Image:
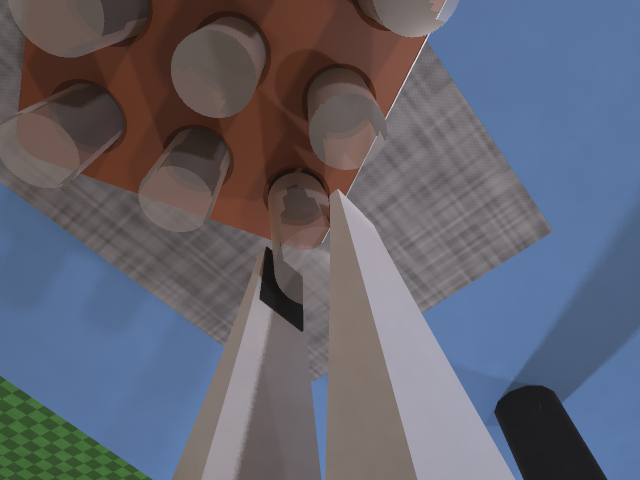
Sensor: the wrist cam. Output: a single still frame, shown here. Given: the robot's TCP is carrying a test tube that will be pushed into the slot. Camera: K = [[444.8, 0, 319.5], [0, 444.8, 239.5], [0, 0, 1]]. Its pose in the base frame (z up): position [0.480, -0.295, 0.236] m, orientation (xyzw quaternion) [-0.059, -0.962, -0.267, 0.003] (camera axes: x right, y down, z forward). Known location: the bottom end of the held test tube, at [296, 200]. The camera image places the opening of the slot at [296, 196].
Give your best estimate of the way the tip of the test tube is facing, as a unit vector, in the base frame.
[0.12, 0.16, -0.98]
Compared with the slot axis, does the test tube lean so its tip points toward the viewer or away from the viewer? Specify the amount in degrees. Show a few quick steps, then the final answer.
If it were straight, the test tube would be seen about 26° from end-on
It's seen about 17° from end-on
Its back end leans 26 - 17 = 9° toward the viewer, so its tip points away from the viewer
Answer: Away, 9°
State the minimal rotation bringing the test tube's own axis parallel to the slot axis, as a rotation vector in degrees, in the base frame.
[-9, 7, 0]
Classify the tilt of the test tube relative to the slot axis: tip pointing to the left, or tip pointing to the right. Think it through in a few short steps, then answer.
Tip at [296, 200]
50 mm back along its center line: [309, 242]
If it were straight, that would be at [295, 265]
The difference has a component of 13.6 px to the right
At about 3.03 px/mm, that's 13.6 / 3.03 = 4.5 mm
Its back end leans asin(4.5 / 50) = 5° that way, so its tip points to the left
Answer: Left
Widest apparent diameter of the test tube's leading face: 52 px
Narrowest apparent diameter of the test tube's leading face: 49 px
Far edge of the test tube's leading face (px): [296, 224]
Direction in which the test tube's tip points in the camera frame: [-0.13, -0.35, 0.93]
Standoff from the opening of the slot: 3.6 mm
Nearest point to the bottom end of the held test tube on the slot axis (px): [296, 200]
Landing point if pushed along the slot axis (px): [296, 196]
